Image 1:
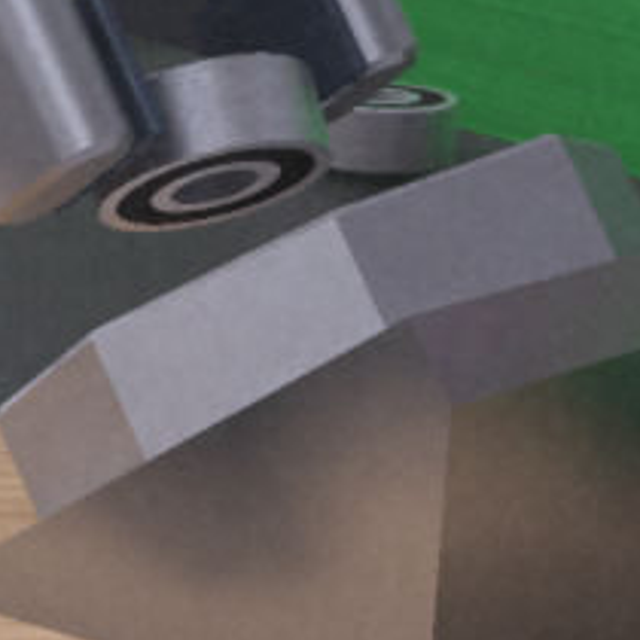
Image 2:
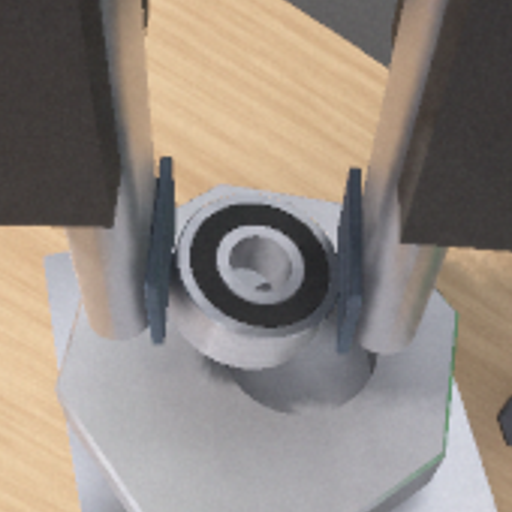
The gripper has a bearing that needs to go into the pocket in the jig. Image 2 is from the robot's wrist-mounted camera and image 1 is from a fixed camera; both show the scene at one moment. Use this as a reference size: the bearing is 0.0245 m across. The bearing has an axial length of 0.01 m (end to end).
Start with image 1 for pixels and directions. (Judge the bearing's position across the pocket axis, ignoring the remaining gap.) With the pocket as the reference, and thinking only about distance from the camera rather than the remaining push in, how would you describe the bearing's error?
Closer to the camera than the target

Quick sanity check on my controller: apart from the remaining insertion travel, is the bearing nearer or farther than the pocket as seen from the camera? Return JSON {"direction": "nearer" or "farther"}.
{"direction": "nearer"}

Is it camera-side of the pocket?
Yes.

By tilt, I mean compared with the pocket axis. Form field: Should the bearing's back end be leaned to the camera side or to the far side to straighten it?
The back end should be leaned 8° to the camera side.

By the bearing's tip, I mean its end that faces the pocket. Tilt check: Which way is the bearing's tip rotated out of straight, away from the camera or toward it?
The tip is rotated 8° toward the camera.

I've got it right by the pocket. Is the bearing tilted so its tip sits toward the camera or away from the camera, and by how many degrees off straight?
Tip toward the camera, 8°

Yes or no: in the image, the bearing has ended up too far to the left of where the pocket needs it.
Yes

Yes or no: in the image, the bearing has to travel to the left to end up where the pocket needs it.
No

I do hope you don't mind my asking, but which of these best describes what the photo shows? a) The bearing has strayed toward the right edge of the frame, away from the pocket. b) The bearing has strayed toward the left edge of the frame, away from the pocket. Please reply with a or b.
b

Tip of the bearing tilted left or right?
Left
